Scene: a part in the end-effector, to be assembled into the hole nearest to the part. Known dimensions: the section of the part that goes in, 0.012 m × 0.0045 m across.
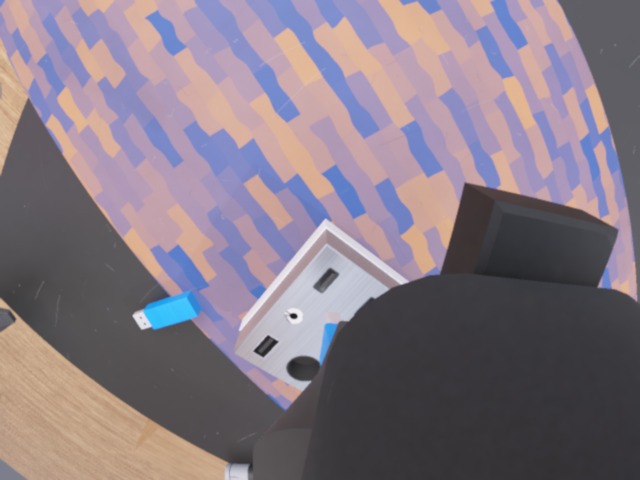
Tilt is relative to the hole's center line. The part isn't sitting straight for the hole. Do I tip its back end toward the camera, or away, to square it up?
Away
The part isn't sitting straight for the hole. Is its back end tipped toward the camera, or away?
Toward
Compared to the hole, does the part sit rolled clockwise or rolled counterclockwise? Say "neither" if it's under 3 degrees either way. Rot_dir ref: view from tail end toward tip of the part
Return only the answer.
counterclockwise
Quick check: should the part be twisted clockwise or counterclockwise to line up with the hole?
clockwise
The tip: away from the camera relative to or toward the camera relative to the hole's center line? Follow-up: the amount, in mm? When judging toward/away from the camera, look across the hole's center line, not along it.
3.0 mm toward
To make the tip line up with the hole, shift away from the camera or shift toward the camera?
away
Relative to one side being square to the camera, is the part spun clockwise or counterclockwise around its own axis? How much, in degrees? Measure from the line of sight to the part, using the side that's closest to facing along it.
24 degrees clockwise
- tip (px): [330, 326]
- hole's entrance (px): [325, 280]
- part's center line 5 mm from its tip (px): [332, 333]
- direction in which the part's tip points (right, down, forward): [-0.13, -0.22, 0.97]
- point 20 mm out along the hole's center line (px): [326, 303]
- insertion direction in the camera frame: [0.00, -0.37, 0.93]
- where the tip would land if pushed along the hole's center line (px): [328, 274]
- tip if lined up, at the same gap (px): [327, 333]
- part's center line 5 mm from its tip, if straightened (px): [330, 334]
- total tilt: 11 degrees
